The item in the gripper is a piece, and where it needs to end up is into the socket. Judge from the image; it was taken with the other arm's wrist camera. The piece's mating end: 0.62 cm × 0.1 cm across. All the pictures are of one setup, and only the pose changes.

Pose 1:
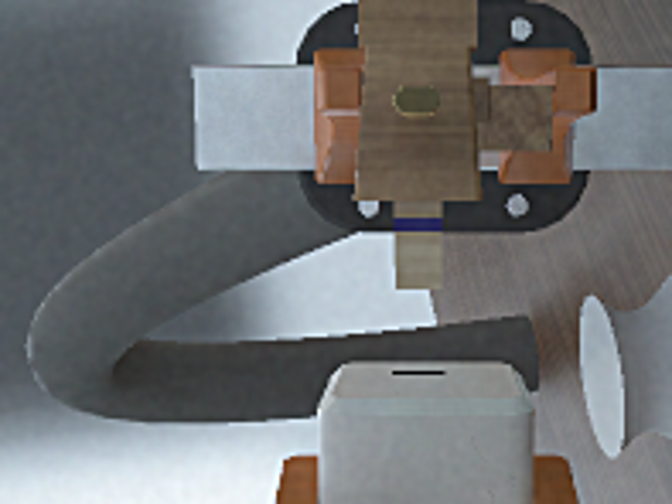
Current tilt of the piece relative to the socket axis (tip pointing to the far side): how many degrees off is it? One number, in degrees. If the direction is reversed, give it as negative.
0
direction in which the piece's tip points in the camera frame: [0.00, 0.98, 0.20]

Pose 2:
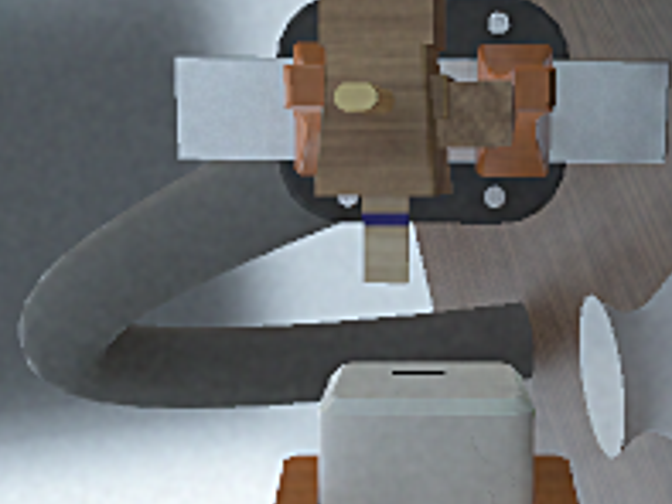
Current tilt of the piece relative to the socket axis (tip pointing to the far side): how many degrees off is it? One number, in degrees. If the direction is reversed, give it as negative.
-1
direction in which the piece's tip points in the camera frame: [0.01, 0.98, 0.19]
